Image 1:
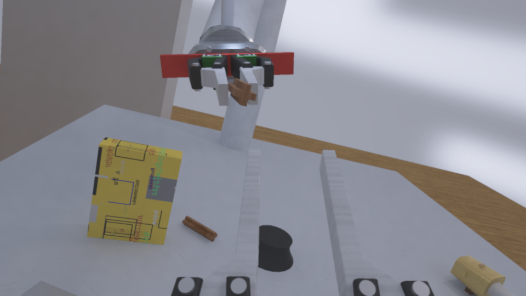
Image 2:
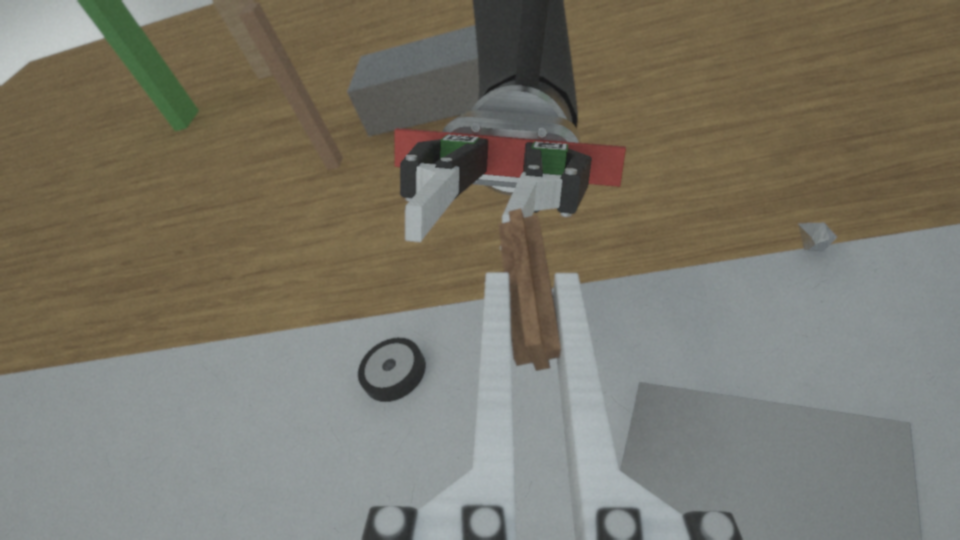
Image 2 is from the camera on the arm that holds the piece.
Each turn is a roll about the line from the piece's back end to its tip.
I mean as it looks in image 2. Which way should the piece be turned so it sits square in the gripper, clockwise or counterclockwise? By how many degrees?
15.7 degrees clockwise
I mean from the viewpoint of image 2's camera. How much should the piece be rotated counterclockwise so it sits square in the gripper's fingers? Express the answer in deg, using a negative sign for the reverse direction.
-15.7
